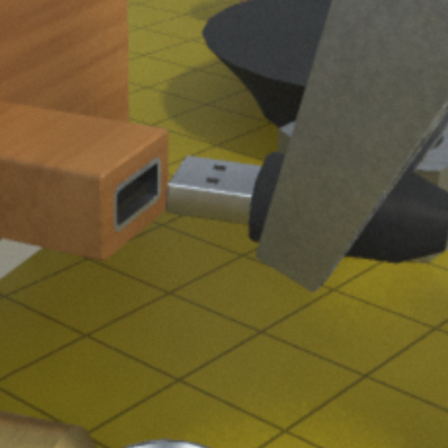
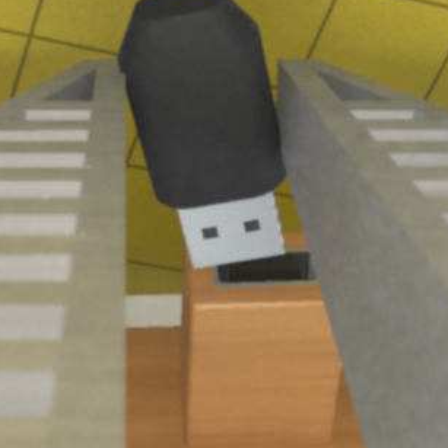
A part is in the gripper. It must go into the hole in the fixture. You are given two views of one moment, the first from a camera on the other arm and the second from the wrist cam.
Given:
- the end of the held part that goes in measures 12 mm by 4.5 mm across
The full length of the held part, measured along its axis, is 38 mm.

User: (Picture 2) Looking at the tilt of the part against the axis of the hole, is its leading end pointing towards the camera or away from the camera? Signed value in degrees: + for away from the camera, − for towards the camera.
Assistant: -1
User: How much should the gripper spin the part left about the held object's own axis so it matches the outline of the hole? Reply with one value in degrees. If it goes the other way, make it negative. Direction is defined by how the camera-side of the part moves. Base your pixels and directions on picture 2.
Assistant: -2
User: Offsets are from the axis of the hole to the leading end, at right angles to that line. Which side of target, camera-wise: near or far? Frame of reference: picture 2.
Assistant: Near.
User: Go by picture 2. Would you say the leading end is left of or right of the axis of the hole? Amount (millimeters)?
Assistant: Left, 3.8 mm
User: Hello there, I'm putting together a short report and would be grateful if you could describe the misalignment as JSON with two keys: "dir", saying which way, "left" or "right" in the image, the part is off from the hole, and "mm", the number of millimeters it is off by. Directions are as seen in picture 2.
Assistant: {"dir": "left", "mm": 3.8}
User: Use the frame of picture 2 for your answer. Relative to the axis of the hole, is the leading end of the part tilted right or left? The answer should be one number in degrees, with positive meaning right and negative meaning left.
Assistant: +13
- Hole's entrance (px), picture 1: [137, 193]
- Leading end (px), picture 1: [175, 183]
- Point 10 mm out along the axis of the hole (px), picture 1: [202, 206]
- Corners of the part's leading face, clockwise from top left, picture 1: [185, 154], [183, 183], [164, 213], [167, 183]
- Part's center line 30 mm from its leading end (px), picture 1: [388, 214]
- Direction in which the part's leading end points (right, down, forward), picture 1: [-0.97, -0.16, 0.20]
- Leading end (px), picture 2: [237, 250]
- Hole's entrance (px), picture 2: [265, 267]
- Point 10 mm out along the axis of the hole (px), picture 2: [270, 211]
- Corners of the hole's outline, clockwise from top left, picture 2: [215, 254], [311, 251], [317, 280], [219, 283]
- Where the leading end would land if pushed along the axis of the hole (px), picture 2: [236, 272]
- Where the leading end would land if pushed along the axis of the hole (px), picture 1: [150, 178]
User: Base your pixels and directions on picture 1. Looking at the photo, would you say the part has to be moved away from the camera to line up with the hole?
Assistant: No
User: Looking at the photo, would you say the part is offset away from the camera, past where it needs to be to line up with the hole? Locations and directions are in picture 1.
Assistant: Yes
